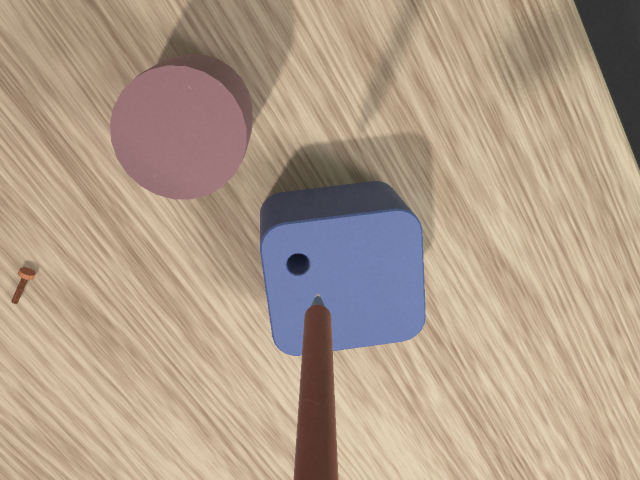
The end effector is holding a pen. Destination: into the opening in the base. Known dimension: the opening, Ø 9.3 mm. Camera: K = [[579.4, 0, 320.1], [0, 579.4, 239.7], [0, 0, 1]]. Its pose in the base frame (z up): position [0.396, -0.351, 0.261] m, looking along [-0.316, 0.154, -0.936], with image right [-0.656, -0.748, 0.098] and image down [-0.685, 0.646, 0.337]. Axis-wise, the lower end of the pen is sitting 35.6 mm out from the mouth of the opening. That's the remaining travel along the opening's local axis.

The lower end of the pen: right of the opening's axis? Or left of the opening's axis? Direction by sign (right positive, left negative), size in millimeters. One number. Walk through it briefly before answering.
Leading end at [318, 294], opening at [298, 264]
Gap along the axis ≈ 35.6 mm
Pushed straight in, it lands at [309, 256]
Its miss has a component of 12.8 px right
Scale that way ≈ 2.5 px/mm
Offset = 12.8 / 2.5 = 5.1 mm
Answer: 5.1

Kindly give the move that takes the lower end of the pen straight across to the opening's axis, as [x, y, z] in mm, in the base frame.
[0.6, 5.6, 0.0]

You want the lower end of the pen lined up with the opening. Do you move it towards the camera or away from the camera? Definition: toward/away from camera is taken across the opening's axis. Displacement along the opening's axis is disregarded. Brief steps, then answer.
Leading end at [318, 294], opening at [298, 264]
Gap along the axis ≈ 35.6 mm
Pushed straight in, it lands at [309, 256]
Its miss has a component of 5.7 px towards the camera
Scale that way ≈ 2.32 px/mm
Offset = 5.7 / 2.32 = 2.5 mm
Answer: Away

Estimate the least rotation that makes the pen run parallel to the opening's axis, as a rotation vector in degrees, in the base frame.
[2, -7, 0]

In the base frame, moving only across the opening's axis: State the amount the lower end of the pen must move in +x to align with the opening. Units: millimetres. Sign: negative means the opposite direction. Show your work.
Move right ≈ -5.1 mm, along [-0.53, -0.85, 0.00]
Move away from the camera ≈ 2.5 mm, along [-0.85, 0.53, 0.00]
x: -5.1 × -0.53 + 2.5 × -0.85 = 0.6 mm
Answer: 0.6

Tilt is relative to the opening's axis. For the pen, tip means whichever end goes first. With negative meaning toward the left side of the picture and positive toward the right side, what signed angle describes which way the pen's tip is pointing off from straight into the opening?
+5°

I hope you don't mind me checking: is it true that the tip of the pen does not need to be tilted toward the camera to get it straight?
No

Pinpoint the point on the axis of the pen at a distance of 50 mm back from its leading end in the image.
[317, 364]

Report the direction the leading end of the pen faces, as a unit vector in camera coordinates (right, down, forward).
[0.00, -0.27, 0.96]

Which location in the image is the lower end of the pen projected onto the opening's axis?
[304, 303]
